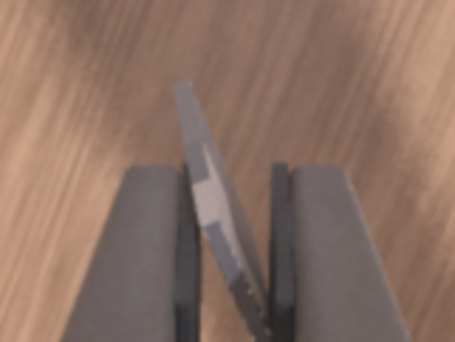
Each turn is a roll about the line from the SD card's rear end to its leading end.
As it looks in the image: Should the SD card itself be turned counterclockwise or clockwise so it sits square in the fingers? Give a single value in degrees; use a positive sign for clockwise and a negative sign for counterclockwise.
+19

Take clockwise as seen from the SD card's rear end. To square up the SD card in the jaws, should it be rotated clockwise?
Yes

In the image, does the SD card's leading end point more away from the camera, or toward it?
Away

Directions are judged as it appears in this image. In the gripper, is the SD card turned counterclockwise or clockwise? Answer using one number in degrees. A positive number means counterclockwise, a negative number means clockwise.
+19
